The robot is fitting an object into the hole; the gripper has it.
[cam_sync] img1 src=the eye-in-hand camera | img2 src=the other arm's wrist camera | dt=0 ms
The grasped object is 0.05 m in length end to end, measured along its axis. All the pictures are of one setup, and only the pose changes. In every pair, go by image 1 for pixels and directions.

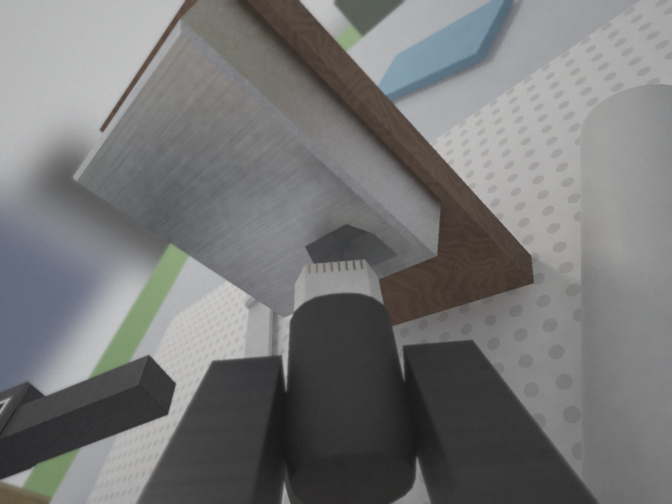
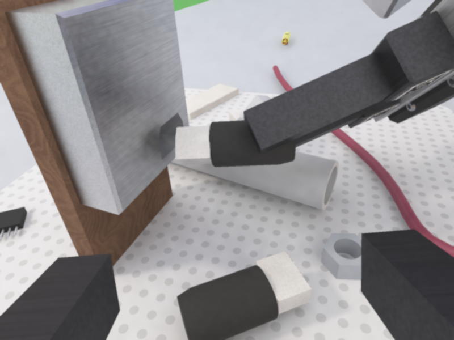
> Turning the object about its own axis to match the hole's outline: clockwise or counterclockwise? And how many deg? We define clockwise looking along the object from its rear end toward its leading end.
Counterclockwise, 40°
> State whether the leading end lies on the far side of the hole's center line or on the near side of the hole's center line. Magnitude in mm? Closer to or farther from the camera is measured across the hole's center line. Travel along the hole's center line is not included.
Far side, 5.1 mm
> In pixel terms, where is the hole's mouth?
[345, 252]
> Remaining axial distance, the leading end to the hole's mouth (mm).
6.5 mm

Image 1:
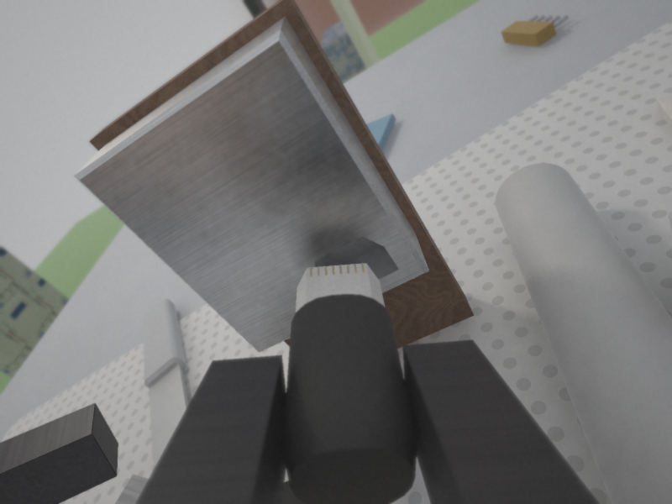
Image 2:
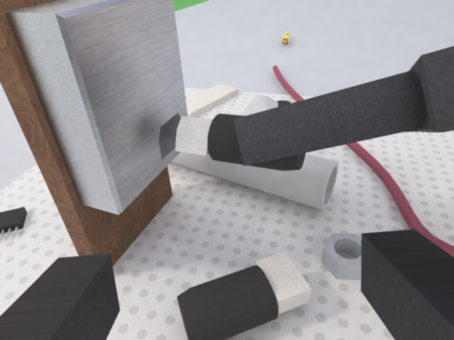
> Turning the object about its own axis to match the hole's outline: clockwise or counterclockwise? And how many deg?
Counterclockwise, 27°
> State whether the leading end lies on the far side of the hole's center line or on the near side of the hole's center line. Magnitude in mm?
Near side, 2.2 mm
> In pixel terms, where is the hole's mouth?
[352, 268]
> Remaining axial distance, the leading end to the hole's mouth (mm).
10.6 mm

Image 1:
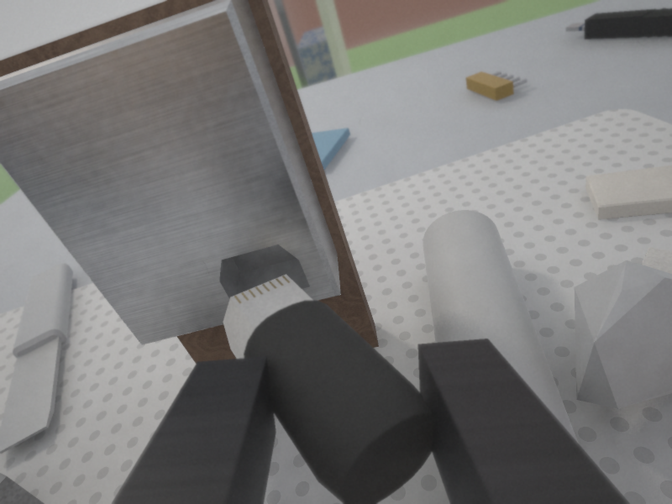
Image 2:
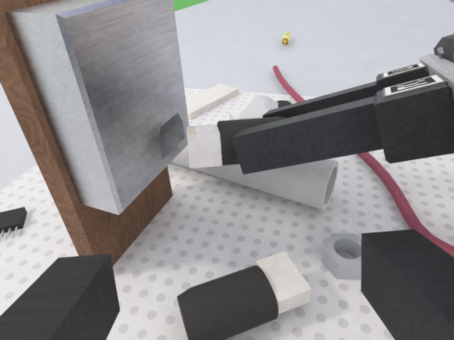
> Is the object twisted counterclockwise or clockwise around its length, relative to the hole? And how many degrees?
Clockwise, 12°
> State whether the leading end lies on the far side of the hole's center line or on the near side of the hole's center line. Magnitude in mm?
Far side, 4.0 mm
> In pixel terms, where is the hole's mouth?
[260, 275]
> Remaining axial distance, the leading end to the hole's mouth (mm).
7.9 mm

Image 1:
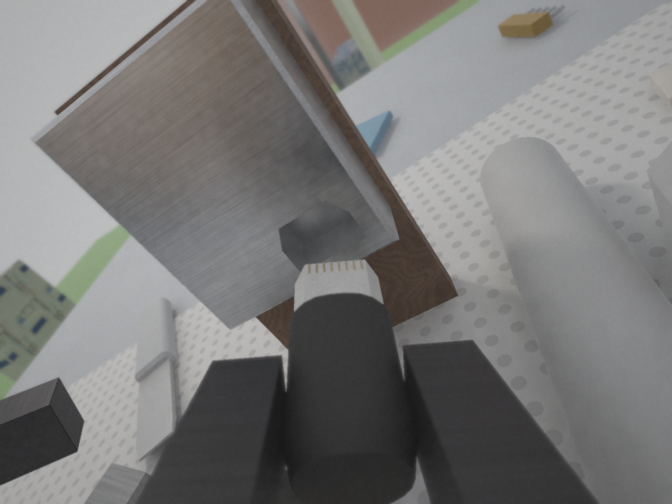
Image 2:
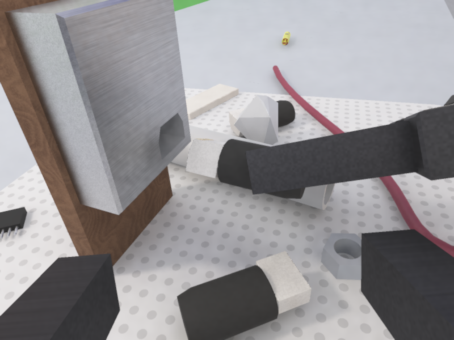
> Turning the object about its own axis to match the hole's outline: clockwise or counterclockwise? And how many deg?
Counterclockwise, 29°
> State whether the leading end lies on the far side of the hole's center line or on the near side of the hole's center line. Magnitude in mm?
Far side, 6.8 mm
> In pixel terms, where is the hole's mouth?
[317, 235]
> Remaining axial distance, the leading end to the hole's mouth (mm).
12.5 mm

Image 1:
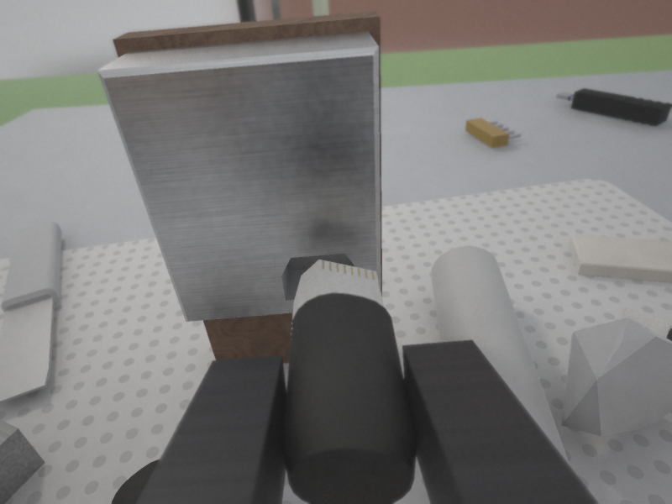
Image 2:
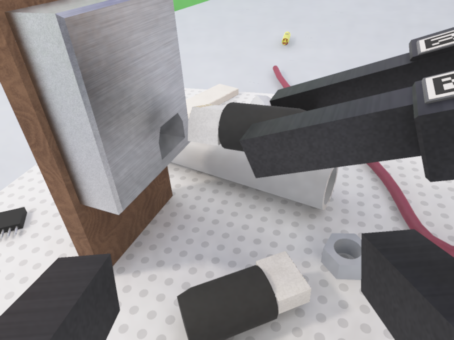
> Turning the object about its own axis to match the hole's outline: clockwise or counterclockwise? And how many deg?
Counterclockwise, 19°
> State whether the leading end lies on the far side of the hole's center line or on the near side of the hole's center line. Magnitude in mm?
Near side, 6.0 mm
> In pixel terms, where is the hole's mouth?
[320, 277]
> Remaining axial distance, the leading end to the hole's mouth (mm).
12.3 mm
